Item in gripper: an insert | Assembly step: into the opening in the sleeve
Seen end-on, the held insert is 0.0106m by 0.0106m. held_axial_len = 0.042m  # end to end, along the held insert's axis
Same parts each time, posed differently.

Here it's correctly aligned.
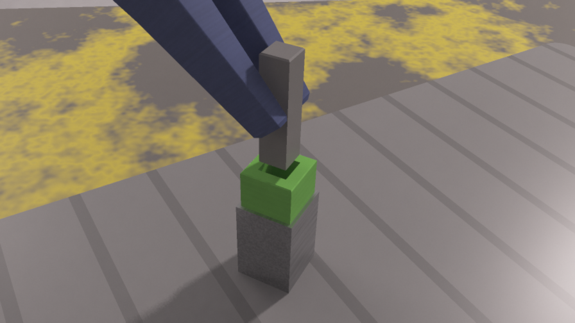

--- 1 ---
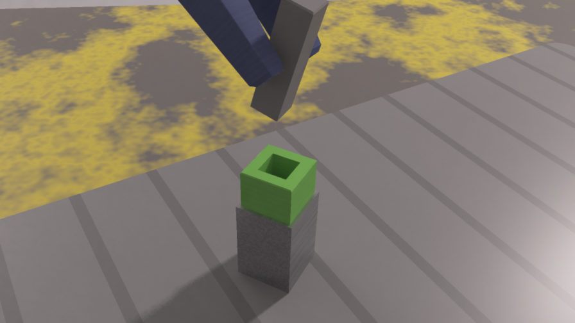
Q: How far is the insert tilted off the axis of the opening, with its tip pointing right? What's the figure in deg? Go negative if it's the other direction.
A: -13
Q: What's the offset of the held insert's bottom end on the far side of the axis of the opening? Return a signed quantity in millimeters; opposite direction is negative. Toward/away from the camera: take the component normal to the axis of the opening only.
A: 4.2
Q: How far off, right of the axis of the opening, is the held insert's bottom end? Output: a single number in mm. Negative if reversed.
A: -3.4
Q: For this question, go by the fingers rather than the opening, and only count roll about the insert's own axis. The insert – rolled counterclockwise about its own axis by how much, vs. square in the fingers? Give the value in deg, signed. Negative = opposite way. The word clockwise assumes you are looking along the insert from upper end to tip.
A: 13

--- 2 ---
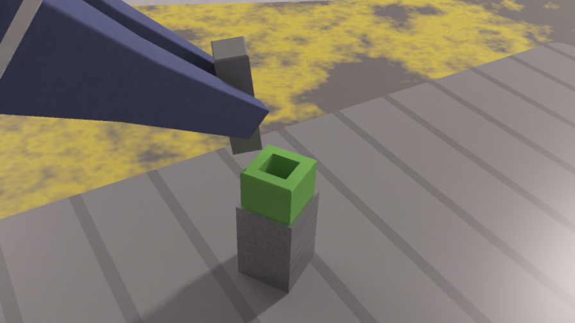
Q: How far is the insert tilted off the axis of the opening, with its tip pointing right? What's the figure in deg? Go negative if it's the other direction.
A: 6
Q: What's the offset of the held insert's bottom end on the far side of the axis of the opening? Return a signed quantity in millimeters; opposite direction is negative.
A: 6.9
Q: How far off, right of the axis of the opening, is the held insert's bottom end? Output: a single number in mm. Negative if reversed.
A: -12.1
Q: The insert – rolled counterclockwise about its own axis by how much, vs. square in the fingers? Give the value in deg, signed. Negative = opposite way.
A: -20

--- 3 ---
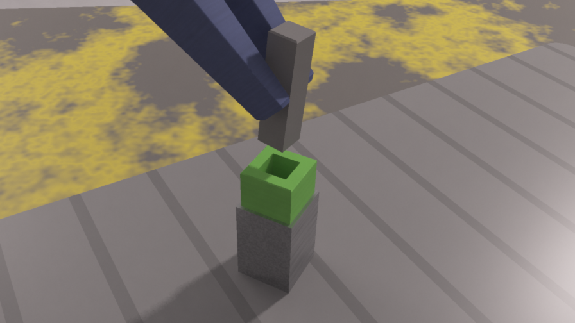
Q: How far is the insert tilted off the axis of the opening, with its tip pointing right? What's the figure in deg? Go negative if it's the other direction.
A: -5
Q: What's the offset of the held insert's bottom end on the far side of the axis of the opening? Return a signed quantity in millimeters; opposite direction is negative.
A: 2.5
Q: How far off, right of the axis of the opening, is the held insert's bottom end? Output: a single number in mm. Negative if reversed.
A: -0.5
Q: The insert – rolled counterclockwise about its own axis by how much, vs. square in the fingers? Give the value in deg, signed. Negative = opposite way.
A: -7

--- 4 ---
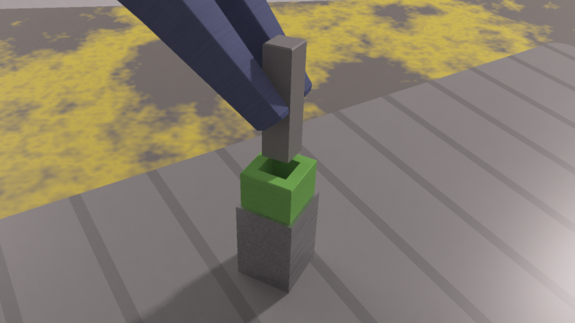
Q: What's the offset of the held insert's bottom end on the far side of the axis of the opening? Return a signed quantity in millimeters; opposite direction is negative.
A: 4.1
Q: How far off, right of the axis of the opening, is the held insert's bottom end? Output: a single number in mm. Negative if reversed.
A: 0.8
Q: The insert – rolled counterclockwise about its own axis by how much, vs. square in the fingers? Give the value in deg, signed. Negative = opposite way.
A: 0

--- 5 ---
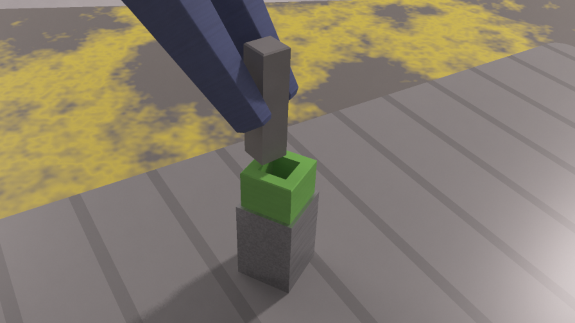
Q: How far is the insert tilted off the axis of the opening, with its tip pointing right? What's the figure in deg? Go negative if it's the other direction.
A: 0
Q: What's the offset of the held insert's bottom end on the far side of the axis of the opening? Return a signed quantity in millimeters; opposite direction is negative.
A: 1.9
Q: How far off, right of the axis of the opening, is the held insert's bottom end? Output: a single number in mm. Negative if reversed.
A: -5.0
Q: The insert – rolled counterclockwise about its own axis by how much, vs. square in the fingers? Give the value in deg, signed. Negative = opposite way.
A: -24

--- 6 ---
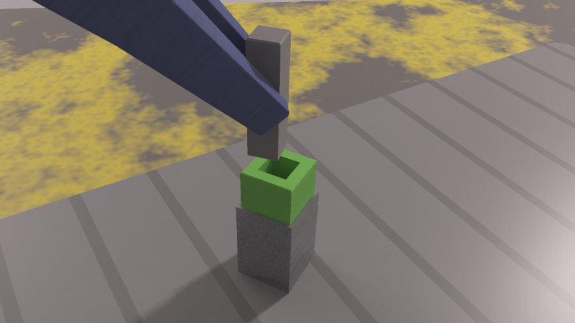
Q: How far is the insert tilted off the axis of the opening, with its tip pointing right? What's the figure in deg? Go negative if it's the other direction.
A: 0
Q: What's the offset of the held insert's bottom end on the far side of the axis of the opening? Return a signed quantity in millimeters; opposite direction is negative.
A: -5.7
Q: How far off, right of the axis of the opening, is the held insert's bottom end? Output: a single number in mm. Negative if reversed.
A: -4.2
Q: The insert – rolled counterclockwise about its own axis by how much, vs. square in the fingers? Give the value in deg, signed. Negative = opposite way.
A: -24

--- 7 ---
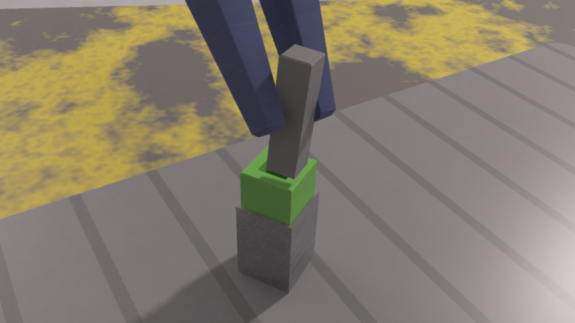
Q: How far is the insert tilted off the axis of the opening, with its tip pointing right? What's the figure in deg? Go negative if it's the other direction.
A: -5
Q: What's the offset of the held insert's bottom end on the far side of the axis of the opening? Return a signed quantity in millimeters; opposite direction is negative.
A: -7.6
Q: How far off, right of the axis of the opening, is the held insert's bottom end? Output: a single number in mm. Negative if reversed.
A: 2.6
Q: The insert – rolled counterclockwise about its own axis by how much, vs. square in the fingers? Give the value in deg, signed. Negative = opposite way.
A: 30
